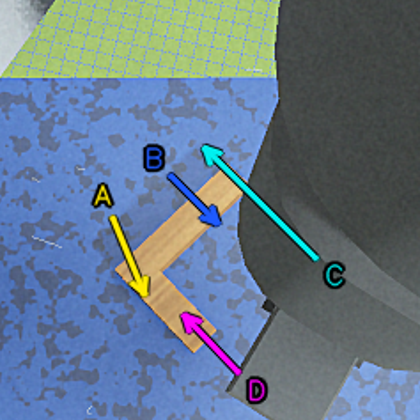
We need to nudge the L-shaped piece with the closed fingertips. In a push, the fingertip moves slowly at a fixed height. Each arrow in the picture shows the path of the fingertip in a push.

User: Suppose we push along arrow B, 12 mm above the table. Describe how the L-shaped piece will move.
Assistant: It slides, and turns clockwise by about 25° (seen from above).
